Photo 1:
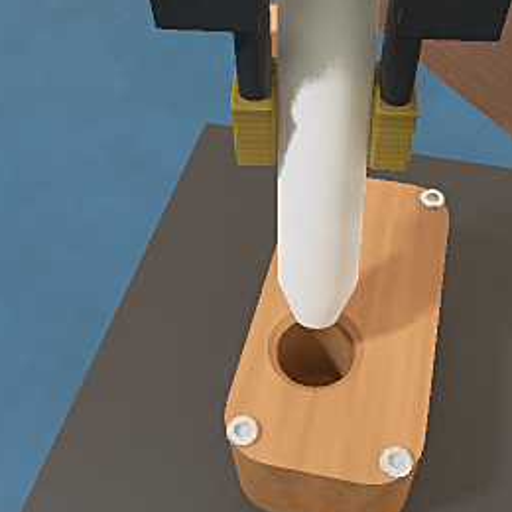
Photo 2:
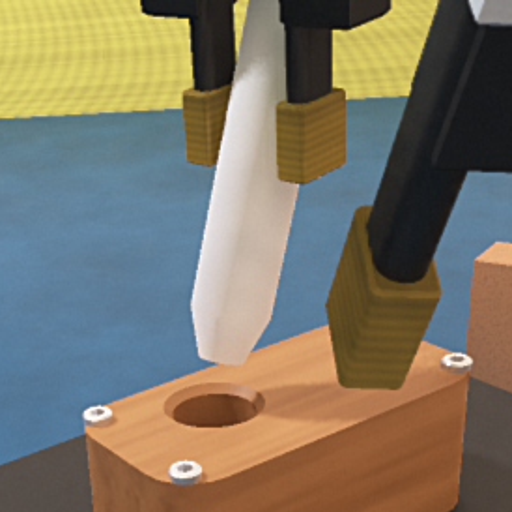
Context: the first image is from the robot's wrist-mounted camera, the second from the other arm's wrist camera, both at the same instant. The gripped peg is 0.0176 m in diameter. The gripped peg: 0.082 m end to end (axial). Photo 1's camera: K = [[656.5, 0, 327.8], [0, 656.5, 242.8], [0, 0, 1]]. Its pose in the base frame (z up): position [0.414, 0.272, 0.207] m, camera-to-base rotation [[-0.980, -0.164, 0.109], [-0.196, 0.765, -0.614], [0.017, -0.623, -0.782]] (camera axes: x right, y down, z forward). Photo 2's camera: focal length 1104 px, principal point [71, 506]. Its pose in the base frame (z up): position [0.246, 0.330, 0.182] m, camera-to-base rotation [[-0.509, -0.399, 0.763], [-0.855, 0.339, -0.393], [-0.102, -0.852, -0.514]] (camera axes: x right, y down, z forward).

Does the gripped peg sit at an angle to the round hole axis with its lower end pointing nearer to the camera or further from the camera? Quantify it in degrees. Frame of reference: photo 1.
Nearer, 18°
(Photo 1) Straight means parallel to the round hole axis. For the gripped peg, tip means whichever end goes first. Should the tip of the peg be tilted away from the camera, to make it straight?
Yes
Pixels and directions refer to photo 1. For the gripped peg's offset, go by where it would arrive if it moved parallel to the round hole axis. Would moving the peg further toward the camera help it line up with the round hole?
Yes
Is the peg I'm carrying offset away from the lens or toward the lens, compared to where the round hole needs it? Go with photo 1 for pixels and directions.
It's offset away from the lens.
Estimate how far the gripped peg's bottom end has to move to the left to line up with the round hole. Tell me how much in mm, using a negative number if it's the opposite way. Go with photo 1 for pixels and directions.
0.1
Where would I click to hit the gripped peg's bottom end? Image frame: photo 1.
[316, 314]
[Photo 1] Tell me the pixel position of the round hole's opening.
[315, 346]
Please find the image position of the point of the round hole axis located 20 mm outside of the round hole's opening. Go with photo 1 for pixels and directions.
[316, 300]
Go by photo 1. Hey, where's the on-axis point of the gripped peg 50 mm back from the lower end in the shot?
[324, 105]
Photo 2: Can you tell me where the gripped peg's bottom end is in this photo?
[221, 359]
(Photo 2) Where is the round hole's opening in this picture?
[213, 404]
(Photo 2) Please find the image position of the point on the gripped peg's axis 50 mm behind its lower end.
[268, 123]
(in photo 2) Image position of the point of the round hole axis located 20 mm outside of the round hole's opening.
[210, 321]
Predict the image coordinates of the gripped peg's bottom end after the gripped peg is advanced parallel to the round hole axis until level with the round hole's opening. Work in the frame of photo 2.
[222, 399]
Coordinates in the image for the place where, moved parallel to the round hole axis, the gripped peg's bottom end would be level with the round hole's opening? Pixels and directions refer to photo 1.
[316, 336]
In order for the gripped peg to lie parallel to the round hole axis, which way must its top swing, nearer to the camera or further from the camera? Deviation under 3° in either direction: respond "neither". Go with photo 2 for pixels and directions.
Nearer
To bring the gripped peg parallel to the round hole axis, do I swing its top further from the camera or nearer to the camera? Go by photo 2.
Nearer
